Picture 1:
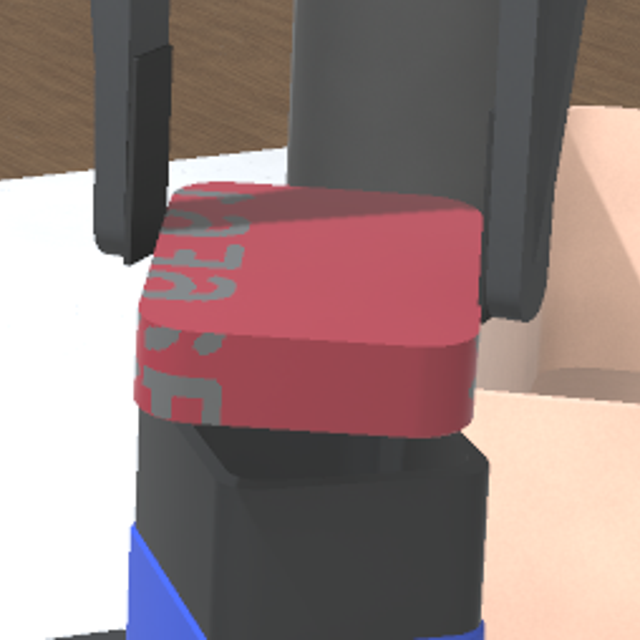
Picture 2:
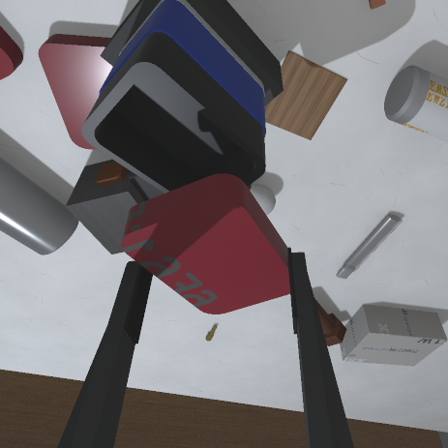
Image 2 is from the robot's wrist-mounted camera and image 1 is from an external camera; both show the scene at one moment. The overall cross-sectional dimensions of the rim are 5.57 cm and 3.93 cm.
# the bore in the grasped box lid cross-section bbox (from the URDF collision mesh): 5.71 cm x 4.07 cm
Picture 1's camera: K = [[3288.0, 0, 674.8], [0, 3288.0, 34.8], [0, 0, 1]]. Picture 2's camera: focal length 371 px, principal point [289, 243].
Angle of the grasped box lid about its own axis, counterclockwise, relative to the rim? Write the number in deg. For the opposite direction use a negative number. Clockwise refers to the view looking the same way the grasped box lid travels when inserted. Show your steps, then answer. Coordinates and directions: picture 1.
Across its leading end, its midline runs from [151, 335] to [474, 356]
Matched to the rim, that would run from [154, 354] to [466, 337]
So it's rolled about 19° clockwise
So: -19
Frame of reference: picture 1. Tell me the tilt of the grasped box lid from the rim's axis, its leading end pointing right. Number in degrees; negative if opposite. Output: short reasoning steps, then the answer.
Leading end at [313, 346]
10 mm back along its center line: [317, 276]
If it were straight, that would be at [316, 274]
The difference has a component of 1.3 px right
At about 7.53 px/mm, that's 1.3 / 7.53 = 0.2 mm
Its back end leans asin(0.2 / 10) = 1° that way, so its leading end points left
So: -1
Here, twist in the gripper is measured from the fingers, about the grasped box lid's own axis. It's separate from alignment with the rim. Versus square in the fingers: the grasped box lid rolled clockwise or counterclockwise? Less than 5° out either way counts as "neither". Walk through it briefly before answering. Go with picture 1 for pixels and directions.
Across its leading end, its midline runs from [151, 335] to [474, 356]
Square in the fingers, that would run from [167, 315] to [462, 377]
So it's rolled about 21° counterclockwise
So: counterclockwise
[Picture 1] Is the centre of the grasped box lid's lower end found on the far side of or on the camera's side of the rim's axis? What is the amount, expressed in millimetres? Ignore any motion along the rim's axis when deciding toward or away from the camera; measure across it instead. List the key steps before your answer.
Picture 1: leading end at [313, 346], rim at [309, 417]
Picture 2: leading end at [219, 241], rim at [179, 152]
Let g be the gap along the axis, d the offset away from picture 1's camera, and s the offset to the right in picture 1
s ≈ 0.0 mm
In picture 1 it looks 9.5 mm out along the axis: 0.95 g + 0.32 d = 9.5
In picture 2 it looks 28.3 mm out along the axis: 0.59 g - 0.57 d - 0.58 s = 28.3
Solving: g = 19.8 mm, d = -29.1 mm
So: 29.1 mm to the camera's side
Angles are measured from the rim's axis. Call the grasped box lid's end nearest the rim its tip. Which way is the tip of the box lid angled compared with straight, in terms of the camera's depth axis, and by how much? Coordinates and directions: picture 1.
Away from the camera, 4°
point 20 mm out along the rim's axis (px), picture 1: [316, 283]
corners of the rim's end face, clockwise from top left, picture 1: [132, 365], [384, 351], [501, 473], [224, 492]
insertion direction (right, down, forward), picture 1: [-0.07, 0.98, 0.21]
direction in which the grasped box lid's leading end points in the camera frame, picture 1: [-0.09, 0.96, 0.26]
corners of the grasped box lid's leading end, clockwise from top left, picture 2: [116, 211], [233, 165], [299, 265], [210, 293]
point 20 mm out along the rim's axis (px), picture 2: [171, 188]
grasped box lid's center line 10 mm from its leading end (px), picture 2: [219, 263]
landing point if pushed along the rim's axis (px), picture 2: [222, 205]
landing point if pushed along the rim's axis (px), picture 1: [306, 487]
